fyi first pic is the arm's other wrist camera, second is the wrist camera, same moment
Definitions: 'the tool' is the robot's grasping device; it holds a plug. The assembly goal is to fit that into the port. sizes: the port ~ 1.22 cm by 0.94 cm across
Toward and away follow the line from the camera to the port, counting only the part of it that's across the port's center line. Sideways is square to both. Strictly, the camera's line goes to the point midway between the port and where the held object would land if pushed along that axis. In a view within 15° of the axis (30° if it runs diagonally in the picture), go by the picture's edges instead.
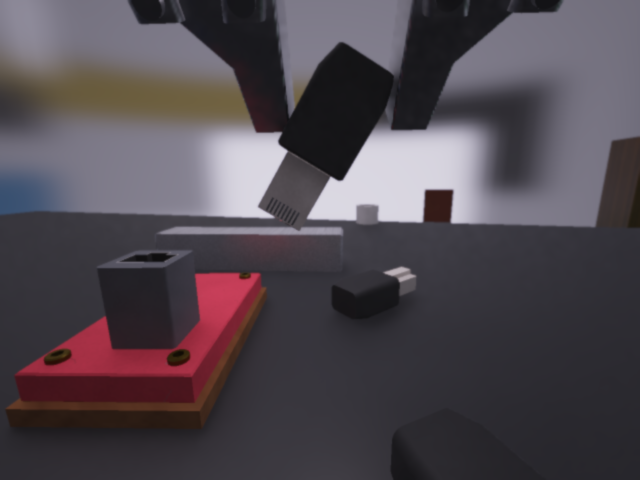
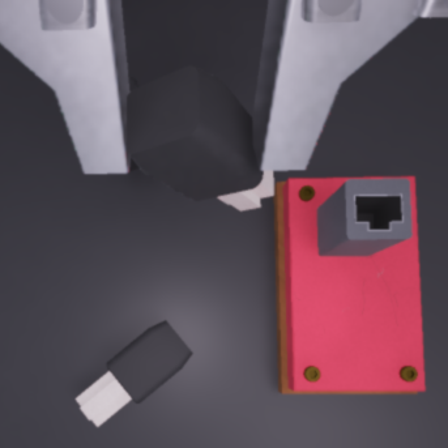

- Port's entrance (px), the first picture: (149, 258)
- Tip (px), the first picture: (280, 217)
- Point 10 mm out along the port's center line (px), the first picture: (143, 221)
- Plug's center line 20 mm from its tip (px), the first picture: (320, 145)
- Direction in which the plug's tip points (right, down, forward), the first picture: [-0.51, 0.84, 0.18]
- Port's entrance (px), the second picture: (378, 208)
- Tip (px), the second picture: (250, 187)
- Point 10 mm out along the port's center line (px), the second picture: (399, 195)
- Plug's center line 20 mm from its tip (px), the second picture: (213, 156)
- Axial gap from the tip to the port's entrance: 10.9 mm
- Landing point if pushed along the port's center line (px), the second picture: (242, 202)
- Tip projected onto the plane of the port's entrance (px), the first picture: (282, 259)
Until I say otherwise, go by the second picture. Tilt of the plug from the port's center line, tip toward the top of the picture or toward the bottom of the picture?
Up
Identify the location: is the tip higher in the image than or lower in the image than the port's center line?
Higher
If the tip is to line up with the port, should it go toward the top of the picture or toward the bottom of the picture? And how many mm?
2.1 mm down
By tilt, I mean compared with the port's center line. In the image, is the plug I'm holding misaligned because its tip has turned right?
Yes
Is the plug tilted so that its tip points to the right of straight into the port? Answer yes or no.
yes
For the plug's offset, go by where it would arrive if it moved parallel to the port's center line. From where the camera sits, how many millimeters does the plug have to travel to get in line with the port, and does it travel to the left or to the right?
36.2 mm, to the right
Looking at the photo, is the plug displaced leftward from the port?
Yes
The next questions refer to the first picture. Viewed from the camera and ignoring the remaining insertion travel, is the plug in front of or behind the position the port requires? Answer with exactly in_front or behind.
in_front
